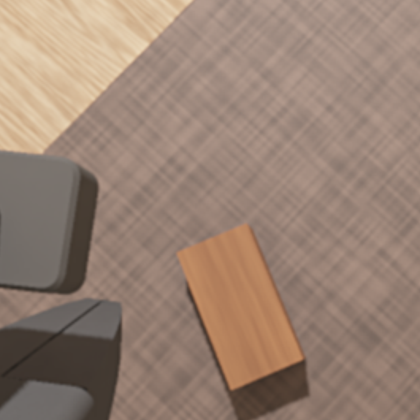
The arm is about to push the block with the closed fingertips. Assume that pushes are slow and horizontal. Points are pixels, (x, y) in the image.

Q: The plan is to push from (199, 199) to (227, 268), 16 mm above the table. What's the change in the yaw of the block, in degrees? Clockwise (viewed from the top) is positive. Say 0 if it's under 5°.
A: 0

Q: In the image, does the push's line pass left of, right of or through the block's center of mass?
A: Through it

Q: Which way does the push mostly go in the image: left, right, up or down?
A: down
